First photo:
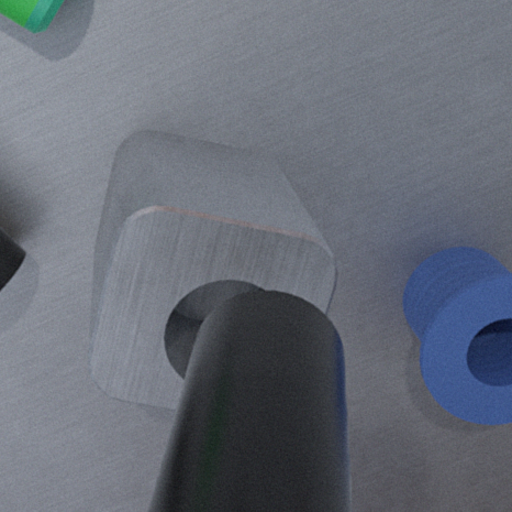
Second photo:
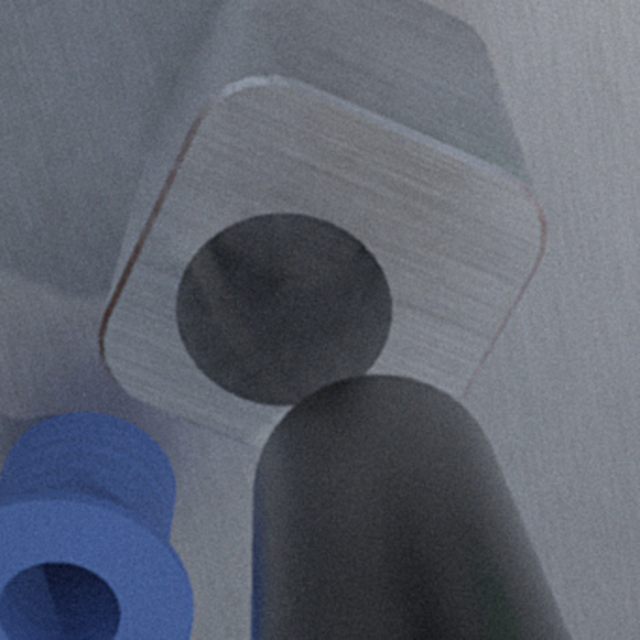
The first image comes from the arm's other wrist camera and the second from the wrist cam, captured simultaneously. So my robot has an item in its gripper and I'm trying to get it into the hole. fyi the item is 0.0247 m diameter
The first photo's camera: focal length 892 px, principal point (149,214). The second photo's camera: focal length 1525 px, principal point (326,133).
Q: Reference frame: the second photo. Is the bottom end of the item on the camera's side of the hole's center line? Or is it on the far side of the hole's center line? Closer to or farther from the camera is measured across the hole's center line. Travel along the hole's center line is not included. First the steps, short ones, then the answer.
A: The second photo: leading end at (377,493), hole at (284,312)
The first photo: leading end at (268,358), hole at (226,337)
Let g be the gap along the axis, d the offset away from the second photo's camera, and s the offset to the right in the second photo
s ≈ 9.6 mm
In the second photo it looks 17.6 mm out along the axis: 0.47 g + 0.88 d - 0.05 s = 17.6
In the first photo it looks 5.8 mm across the axis (right is positive): 1.0 d + 0.02 s = 5.8
Solving: g = 28.0 mm, d = 5.6 mm
Answer: far side

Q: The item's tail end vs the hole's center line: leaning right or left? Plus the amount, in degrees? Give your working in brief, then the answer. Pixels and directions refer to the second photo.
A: Leading end at (377,493)
20 mm back along its center line: (394,583)
If it were straight, that would be at (386,627)
The difference has a component of 8.2 px right
At about 11.53 px/mm, that's 8.2 / 11.53 = 0.7 mm
Its tail end leans asin(0.7 / 20) = 2° that way, so its leading end points left
Answer: right, 2°

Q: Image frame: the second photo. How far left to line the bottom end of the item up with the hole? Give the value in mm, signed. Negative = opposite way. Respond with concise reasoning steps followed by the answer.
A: Leading end at (377,493), hole at (284,312)
Gap along the axis ≈ 28.2 mm
Pushed straight in, it lands at (367,353)
Its miss has a component of 82.4 px right
Scale that way ≈ 8.63 px/mm
Offset = 82.4 / 8.63 = 9.5 mm
Answer: 9.5

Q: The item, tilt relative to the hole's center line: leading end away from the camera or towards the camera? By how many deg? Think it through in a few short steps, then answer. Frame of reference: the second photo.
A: If it were straight, the item would be seen about 34° from end-on
It's seen about 23° from end-on
Its tail end leans 34 - 23 = 11° towards the camera, so its leading end points away from the camera
Answer: away, 11°
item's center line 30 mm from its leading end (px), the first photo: (255,467)
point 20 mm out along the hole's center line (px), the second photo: (280,403)
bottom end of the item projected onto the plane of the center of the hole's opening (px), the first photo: (244,288)

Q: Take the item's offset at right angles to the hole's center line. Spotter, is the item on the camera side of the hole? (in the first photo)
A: Yes

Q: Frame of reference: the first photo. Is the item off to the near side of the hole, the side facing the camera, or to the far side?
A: near
